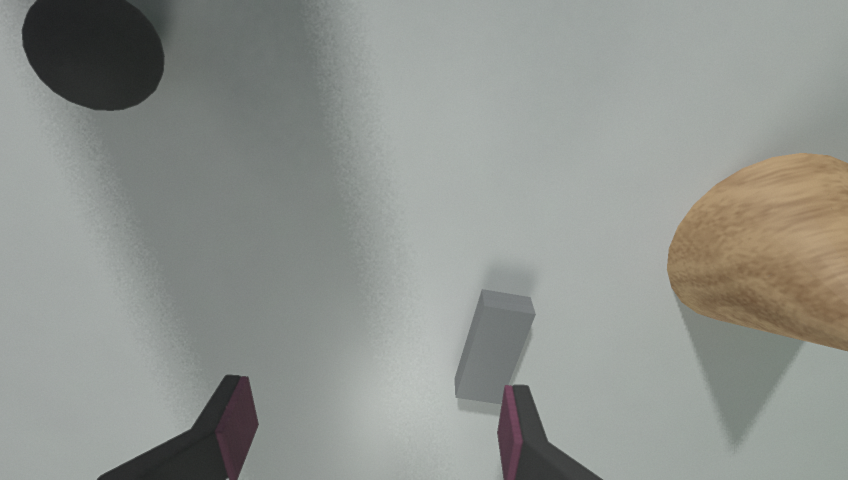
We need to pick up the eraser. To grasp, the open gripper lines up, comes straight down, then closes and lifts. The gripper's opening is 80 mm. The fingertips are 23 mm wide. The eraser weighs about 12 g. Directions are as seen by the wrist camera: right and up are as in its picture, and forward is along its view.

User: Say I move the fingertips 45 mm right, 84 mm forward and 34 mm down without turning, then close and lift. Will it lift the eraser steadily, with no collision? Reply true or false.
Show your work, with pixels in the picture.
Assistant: Open fingertips: [403, 411] and [562, 417]
Their height above the table: 6 mm
Way in: clear.
Between the pads: nothing. They close 4 mm to the side of it.
Answer: false

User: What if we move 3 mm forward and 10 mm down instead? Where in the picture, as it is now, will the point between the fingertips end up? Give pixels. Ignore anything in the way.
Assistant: [378, 430]
